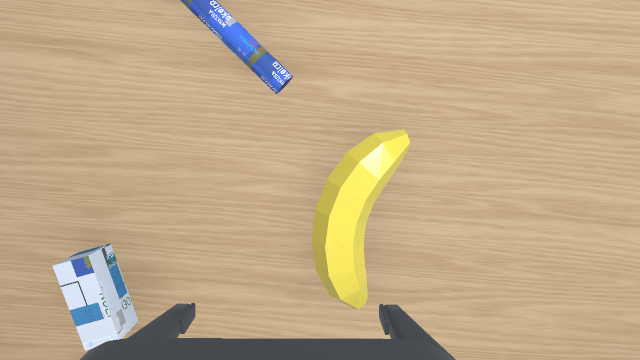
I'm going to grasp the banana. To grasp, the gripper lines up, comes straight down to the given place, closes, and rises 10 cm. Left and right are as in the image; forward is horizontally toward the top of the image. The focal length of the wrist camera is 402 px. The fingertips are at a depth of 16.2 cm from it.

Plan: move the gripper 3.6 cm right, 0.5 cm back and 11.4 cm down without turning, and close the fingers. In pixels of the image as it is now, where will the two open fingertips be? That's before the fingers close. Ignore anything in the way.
(296, 242) and (404, 243)

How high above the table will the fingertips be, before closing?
0.9 cm

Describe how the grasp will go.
It's held firmly, and lifts cleanly.
